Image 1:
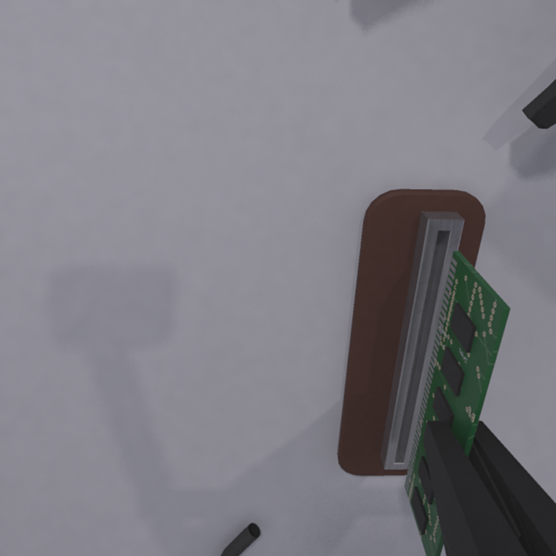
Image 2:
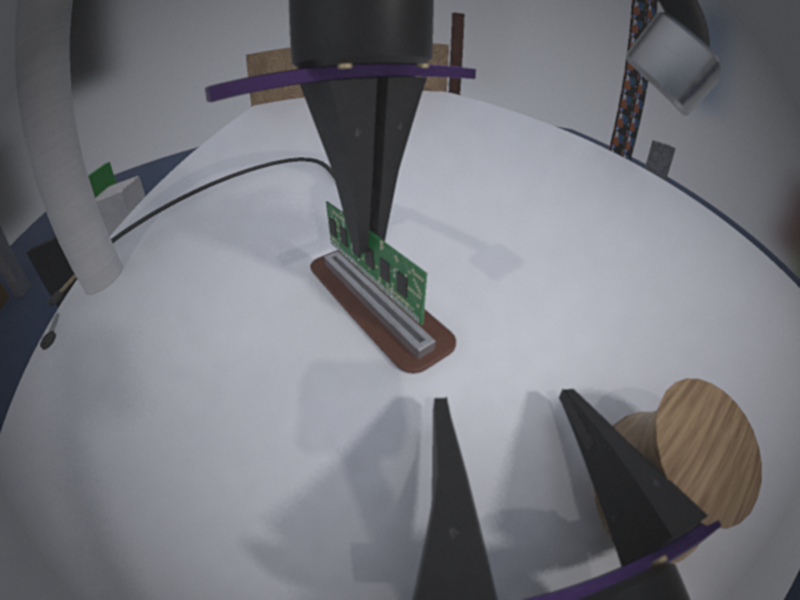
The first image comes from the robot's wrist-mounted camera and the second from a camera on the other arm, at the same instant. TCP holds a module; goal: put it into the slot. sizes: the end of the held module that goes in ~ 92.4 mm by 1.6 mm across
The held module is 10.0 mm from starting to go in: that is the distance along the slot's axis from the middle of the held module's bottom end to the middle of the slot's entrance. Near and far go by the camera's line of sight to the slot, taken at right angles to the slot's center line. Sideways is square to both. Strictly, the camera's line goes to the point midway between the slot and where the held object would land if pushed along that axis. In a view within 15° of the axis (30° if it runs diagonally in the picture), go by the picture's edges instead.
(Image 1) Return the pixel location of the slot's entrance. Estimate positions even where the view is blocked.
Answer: (418,362)
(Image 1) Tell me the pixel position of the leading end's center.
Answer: (427,384)
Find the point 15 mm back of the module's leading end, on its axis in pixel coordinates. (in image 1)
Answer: (443,418)
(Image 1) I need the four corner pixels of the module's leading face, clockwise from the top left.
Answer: (451,258), (457,258), (409,480), (405,480)
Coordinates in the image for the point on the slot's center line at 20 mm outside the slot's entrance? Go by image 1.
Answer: (438,404)
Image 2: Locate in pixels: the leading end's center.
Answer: (369,277)
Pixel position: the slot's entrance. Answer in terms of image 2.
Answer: (370,291)
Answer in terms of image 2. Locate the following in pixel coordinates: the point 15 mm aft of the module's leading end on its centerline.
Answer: (367,254)
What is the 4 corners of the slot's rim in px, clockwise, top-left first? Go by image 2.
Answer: (331,256), (335,255), (424,338), (419,342)
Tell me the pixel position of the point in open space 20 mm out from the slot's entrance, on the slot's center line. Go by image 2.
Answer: (368,263)
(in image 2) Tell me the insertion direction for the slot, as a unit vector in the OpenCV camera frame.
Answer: [-0.01, 0.75, 0.66]
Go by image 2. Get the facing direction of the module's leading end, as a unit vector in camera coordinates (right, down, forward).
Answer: [-0.01, 0.75, 0.66]
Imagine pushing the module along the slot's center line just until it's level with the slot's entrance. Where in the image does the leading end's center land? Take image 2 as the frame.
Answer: (370,290)
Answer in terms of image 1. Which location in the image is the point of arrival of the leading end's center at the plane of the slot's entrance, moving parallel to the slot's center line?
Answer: (418,364)
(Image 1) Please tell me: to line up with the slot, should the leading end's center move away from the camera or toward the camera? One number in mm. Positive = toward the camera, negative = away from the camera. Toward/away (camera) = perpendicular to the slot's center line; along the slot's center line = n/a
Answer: 0.6
